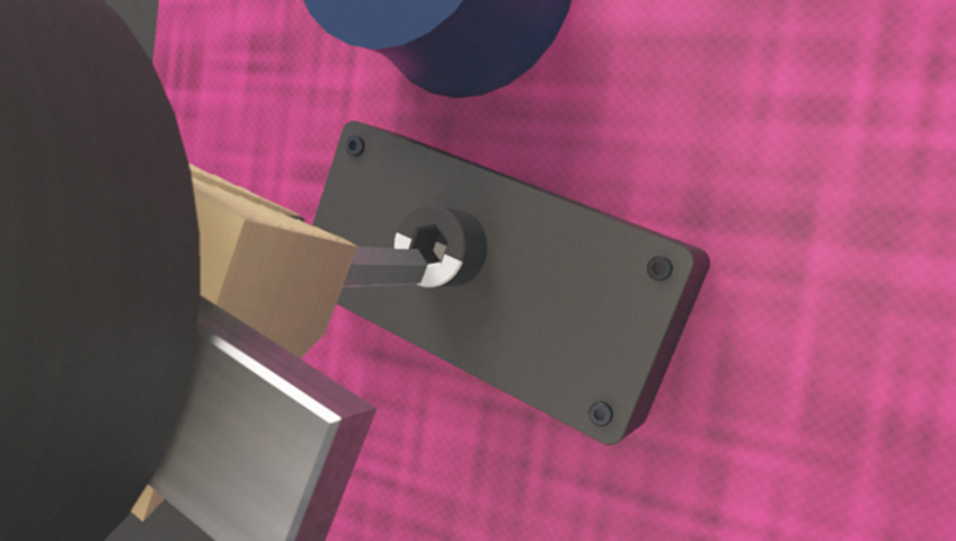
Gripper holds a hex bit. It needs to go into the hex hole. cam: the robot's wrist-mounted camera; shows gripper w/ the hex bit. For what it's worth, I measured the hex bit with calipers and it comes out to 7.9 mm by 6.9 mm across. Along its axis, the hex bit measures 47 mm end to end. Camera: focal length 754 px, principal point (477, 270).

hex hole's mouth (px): (428, 246)
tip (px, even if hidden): (412, 267)
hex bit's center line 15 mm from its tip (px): (369, 267)
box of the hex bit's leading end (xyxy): [398, 252, 426, 282]
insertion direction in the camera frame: [0.45, 0.00, 0.89]
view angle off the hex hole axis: 30 degrees
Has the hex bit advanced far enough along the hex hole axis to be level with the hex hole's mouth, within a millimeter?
no
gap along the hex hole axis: 3 mm
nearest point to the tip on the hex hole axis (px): (421, 245)
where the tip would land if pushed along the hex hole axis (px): (418, 267)
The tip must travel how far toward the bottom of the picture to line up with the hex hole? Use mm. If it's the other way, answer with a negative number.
-4
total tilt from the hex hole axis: 0 degrees
